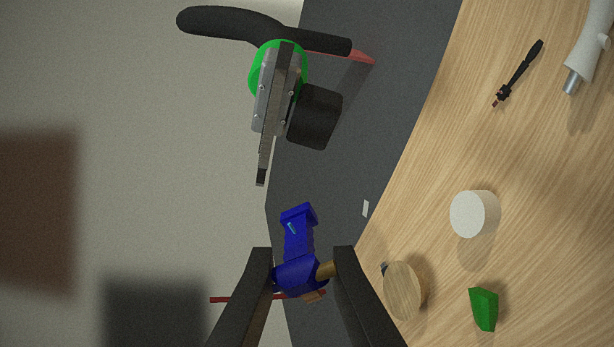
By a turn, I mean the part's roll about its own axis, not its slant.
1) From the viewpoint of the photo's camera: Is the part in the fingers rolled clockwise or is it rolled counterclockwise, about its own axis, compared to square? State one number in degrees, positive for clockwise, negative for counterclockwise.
-26.3

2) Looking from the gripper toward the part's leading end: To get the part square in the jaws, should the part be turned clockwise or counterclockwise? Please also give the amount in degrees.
clockwise, 26.3°
